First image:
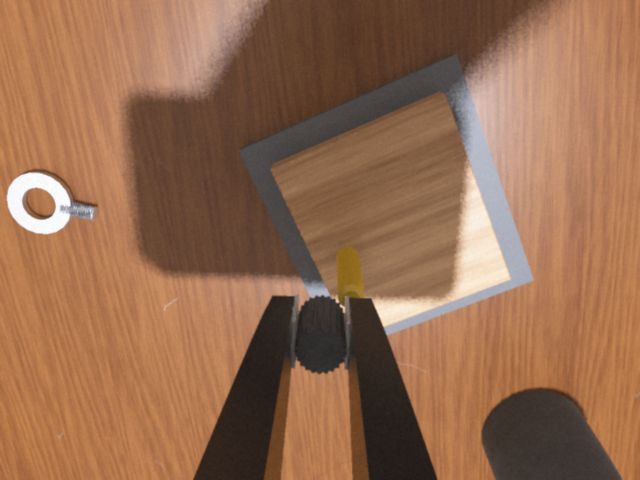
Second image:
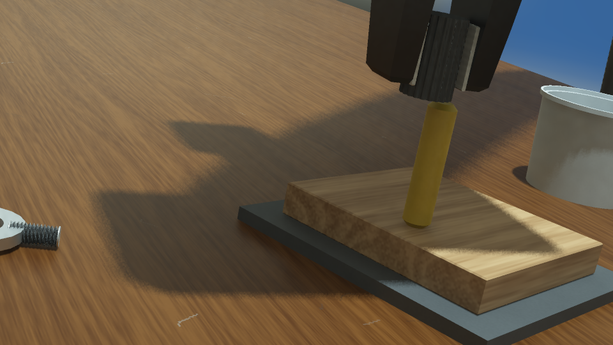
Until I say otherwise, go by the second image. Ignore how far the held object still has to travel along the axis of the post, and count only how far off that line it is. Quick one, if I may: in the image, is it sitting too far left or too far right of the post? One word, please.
left
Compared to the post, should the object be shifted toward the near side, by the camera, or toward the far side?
Toward the far side, 9 mm.
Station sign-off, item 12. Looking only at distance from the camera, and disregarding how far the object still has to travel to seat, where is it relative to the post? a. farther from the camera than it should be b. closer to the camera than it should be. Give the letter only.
b
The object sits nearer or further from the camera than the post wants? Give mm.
Nearer, 9 mm.
